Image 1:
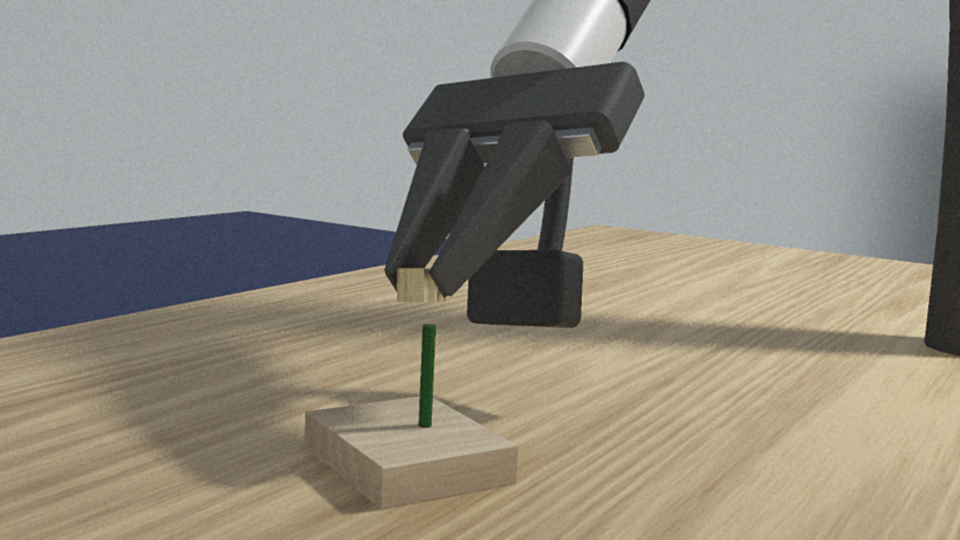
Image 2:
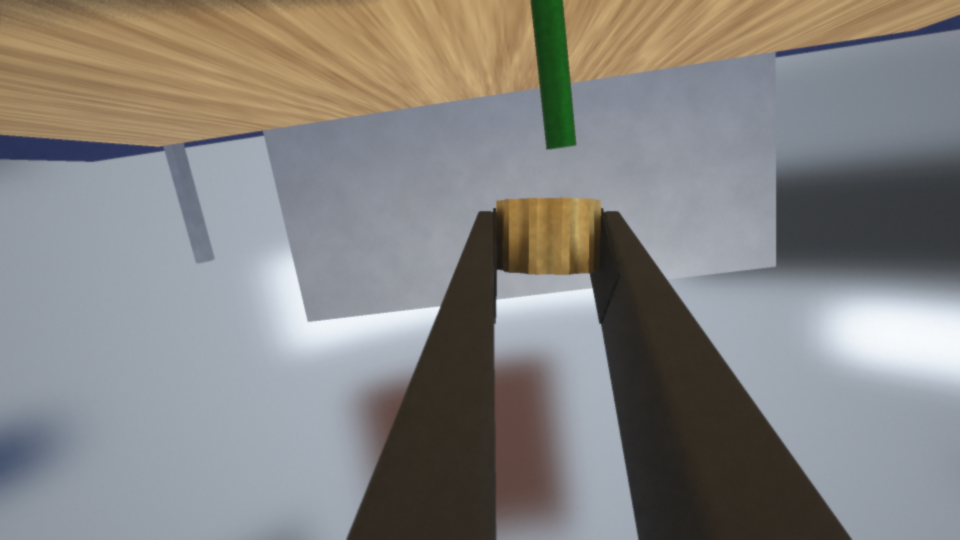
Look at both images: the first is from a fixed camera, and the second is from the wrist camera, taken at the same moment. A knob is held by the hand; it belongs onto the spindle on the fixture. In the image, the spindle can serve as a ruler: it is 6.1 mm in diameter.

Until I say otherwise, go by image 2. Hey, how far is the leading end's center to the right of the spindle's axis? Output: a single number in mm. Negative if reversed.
-3.9

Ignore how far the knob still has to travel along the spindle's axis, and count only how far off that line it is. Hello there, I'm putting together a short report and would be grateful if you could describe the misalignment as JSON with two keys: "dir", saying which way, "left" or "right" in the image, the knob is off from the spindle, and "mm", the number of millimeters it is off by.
{"dir": "left", "mm": 3.9}

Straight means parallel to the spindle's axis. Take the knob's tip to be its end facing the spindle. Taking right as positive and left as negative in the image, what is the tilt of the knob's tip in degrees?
6.7°

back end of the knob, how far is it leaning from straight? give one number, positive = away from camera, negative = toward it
-7.5°
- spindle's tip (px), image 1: (429, 325)
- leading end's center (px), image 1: (421, 301)
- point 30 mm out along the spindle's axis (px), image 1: (432, 258)
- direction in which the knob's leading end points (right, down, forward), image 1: [0.00, 1.00, 0.00]
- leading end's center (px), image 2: (547, 200)
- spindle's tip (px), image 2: (561, 147)
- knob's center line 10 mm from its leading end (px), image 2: (547, 248)
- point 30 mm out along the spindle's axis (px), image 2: (575, 288)
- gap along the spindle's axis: 10.4 mm
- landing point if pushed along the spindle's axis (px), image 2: (542, 150)
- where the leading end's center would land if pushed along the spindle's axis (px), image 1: (420, 324)
